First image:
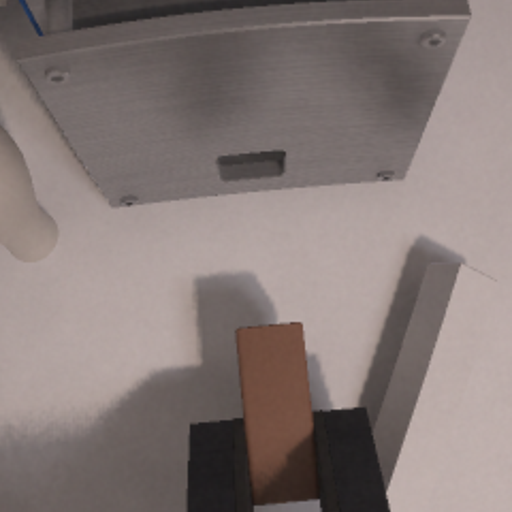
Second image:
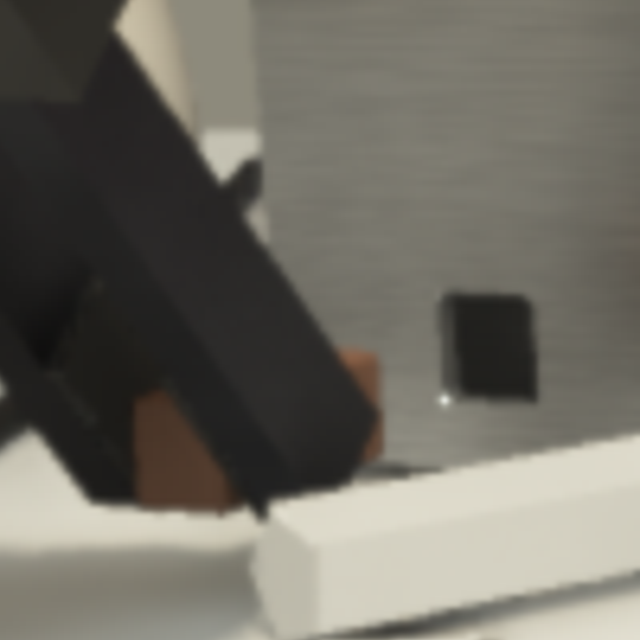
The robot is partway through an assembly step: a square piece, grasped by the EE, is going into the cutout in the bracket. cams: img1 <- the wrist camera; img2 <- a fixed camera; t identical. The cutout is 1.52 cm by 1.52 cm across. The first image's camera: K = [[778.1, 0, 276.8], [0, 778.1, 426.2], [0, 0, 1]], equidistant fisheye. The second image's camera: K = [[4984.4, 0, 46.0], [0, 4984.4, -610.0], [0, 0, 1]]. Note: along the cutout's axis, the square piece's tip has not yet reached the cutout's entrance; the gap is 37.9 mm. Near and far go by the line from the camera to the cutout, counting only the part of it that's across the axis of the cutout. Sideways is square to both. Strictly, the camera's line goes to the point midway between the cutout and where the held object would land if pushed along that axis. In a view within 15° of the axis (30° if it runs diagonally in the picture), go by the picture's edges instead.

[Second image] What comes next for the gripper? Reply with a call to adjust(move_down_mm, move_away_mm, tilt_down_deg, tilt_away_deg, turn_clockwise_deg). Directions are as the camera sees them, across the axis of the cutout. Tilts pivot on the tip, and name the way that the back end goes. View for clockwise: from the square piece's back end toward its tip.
adjust(0.1, 0.4, 0, 0, 0)
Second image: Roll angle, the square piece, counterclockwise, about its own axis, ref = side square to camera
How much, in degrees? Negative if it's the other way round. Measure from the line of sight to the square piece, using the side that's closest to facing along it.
-19
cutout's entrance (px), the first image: (251, 166)
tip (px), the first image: (269, 330)
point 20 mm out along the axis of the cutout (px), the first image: (259, 250)
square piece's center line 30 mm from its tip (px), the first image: (283, 470)
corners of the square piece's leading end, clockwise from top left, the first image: (236, 328), (300, 321), (299, 332), (240, 338)
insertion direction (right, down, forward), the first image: [-0.10, -0.99, 0.06]
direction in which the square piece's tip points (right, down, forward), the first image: [-0.10, -0.99, 0.06]
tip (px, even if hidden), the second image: (338, 401)
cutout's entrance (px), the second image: (486, 350)
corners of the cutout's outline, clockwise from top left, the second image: (436, 291), (531, 297), (538, 409), (442, 402)
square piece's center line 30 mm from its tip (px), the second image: (208, 447)
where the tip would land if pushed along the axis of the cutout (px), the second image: (488, 348)
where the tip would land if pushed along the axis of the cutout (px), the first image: (253, 166)
